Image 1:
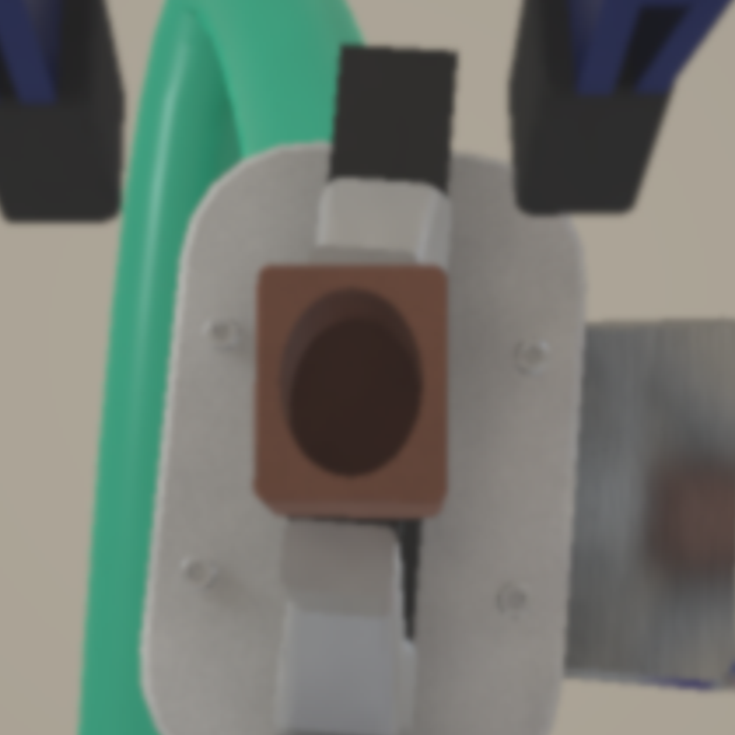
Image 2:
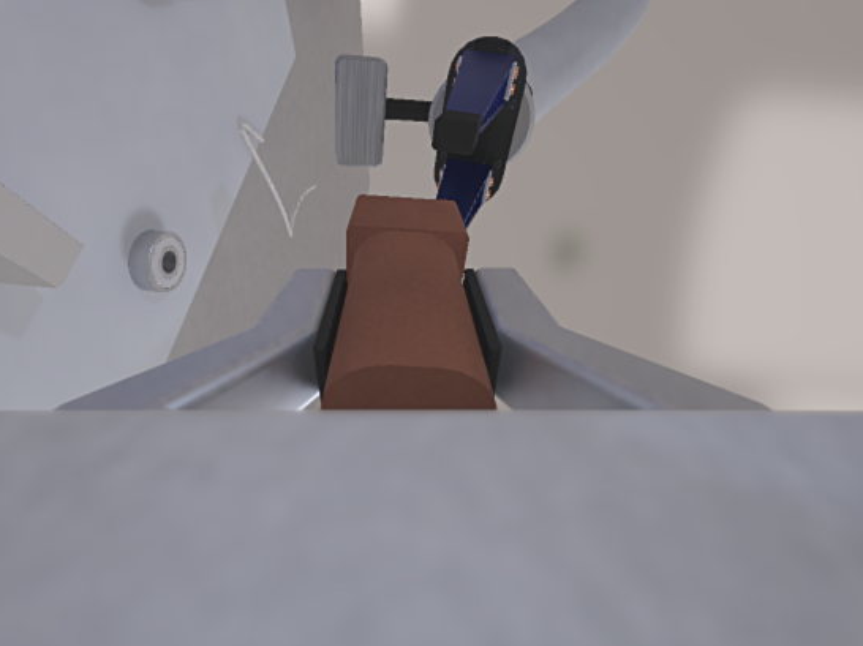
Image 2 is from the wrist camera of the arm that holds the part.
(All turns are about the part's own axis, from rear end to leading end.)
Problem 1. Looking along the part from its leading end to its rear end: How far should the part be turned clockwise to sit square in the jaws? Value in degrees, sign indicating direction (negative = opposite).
4.4

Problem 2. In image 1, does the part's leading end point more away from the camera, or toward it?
Toward
